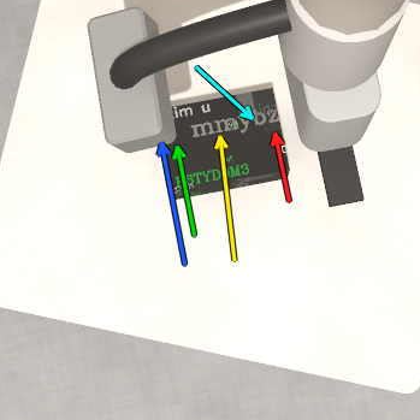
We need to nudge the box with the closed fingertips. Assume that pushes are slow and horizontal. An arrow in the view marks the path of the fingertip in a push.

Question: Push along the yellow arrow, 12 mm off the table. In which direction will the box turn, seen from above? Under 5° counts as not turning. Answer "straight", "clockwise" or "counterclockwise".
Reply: straight
